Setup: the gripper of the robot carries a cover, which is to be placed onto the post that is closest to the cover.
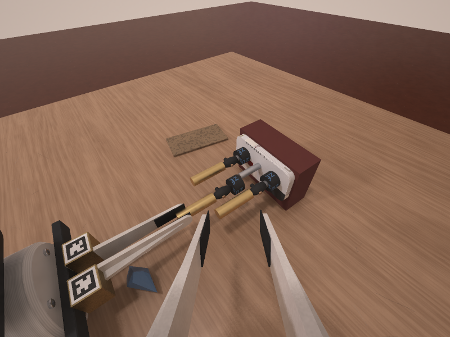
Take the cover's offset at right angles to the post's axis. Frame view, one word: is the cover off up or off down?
down

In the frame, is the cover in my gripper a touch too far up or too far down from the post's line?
down

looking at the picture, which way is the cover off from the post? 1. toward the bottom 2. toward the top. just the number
1
